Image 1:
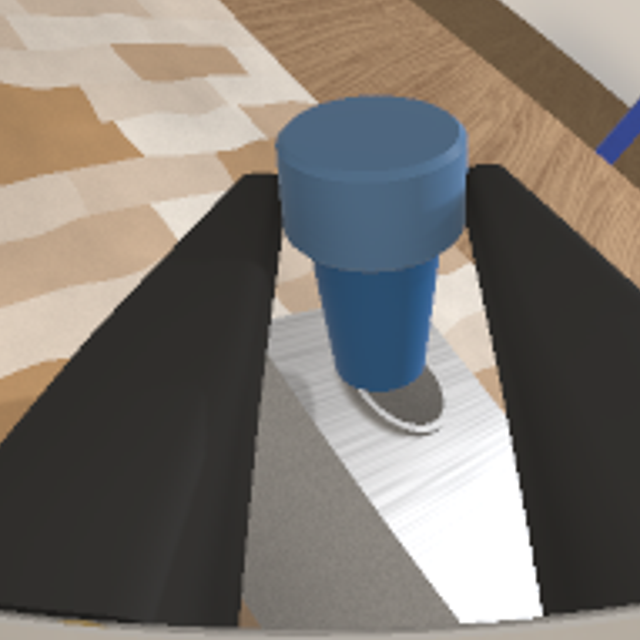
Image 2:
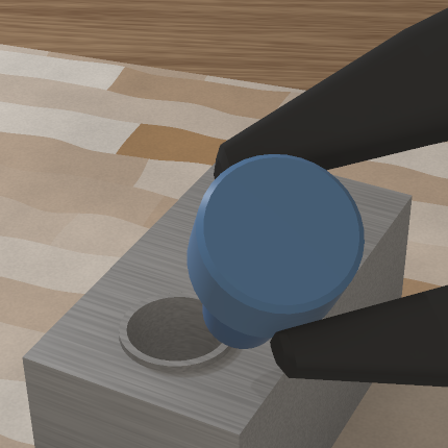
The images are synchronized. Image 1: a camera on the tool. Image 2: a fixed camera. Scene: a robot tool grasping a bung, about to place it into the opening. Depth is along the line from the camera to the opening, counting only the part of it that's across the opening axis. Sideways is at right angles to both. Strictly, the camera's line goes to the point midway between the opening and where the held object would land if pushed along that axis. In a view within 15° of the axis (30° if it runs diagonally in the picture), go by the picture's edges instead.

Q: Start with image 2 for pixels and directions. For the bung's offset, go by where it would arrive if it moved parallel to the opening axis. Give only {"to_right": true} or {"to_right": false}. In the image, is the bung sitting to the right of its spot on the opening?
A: {"to_right": true}

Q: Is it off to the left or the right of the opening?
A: right

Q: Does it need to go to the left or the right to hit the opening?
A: left

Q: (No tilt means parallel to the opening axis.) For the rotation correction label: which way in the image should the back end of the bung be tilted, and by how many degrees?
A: Left, 7.3°

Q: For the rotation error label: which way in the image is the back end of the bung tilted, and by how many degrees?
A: Right, 7.3°

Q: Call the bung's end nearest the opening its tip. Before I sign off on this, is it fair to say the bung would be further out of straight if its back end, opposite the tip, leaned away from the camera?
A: No

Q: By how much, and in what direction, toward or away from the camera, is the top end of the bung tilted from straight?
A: 34.3° toward the camera

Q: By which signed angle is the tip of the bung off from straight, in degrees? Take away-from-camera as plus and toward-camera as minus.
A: +34.3°

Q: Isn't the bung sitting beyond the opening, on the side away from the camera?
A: No

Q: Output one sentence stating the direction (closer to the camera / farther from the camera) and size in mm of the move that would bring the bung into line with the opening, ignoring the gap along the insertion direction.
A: Move it 7 mm farther from the camera.

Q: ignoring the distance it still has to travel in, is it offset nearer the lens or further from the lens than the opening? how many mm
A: nearer the lens, 7 mm
